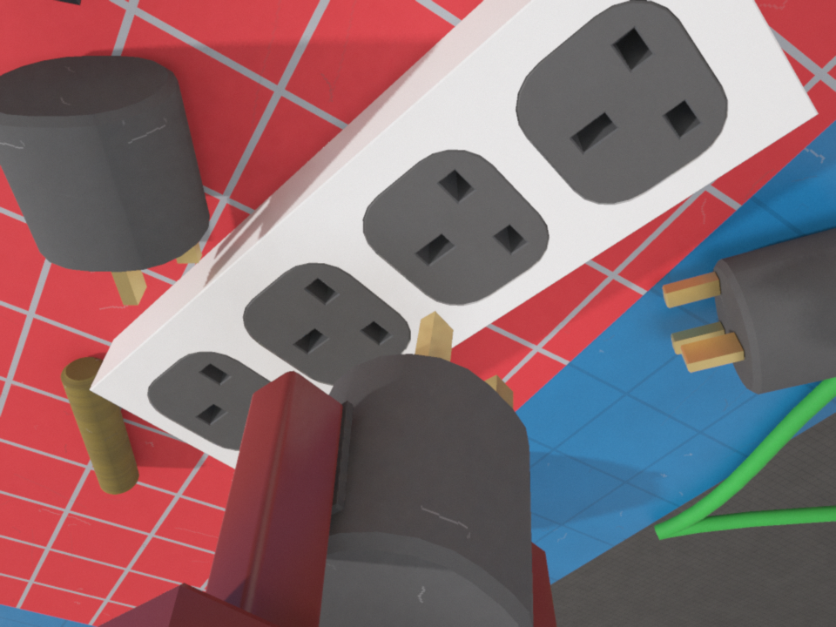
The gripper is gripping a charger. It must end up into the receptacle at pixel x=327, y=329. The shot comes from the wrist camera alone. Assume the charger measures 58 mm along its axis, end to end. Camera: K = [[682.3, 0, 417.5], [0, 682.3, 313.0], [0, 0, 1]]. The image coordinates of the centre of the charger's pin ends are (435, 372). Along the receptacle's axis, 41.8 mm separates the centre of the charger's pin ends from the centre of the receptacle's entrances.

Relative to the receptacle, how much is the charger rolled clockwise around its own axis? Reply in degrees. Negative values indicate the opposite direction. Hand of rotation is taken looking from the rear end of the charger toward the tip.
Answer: 3
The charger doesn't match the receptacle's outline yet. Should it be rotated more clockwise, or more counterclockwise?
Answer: It should be rotated more counterclockwise.
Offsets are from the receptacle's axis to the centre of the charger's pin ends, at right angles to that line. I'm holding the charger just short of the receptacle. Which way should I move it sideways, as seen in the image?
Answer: Left.
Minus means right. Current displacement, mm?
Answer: -28.2 mm
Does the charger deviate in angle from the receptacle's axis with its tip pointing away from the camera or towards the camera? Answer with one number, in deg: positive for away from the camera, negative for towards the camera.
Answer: 3
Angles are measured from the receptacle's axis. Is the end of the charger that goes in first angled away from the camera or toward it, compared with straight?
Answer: away
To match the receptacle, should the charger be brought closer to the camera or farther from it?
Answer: Farther
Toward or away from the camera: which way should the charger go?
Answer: Away from the camera
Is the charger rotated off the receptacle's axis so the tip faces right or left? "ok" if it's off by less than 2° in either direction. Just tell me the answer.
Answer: Right
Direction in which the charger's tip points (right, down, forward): [0.11, -0.62, 0.78]
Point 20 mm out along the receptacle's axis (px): (320, 378)
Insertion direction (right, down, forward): [0.00, -0.66, 0.75]
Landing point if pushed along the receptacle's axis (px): (432, 260)
